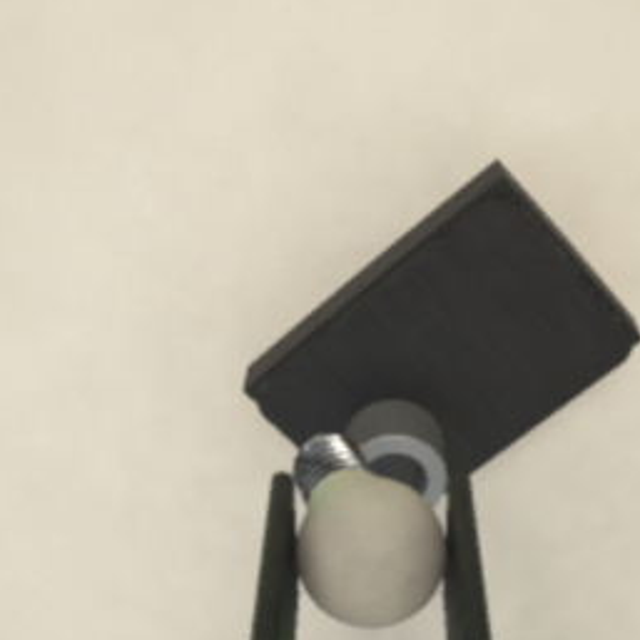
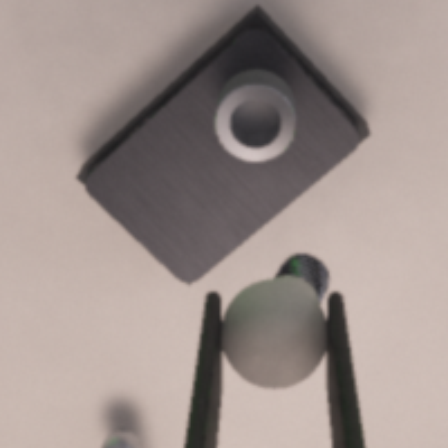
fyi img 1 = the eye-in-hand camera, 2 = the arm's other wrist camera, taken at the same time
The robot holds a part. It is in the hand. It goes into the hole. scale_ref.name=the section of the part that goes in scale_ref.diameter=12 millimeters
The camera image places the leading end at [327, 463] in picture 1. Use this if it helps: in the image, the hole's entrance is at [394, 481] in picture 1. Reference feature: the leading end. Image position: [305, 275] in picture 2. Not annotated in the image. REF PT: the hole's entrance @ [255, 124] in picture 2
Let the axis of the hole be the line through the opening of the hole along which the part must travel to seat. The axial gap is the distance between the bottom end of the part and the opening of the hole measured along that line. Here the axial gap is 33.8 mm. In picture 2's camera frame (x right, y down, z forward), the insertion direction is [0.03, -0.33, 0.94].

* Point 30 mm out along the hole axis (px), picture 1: [397, 573]
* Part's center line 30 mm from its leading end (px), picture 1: [379, 570]
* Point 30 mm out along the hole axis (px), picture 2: [252, 166]
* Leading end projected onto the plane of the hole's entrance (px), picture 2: [301, 214]
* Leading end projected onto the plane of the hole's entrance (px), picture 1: [332, 368]

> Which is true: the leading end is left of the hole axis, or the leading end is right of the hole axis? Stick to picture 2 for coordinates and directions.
Right

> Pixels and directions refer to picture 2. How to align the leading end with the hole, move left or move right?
Left

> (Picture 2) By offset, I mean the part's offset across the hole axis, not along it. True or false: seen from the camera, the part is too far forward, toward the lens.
False

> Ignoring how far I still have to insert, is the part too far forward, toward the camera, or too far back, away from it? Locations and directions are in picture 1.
It's too far forward.

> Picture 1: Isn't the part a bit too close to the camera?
Yes
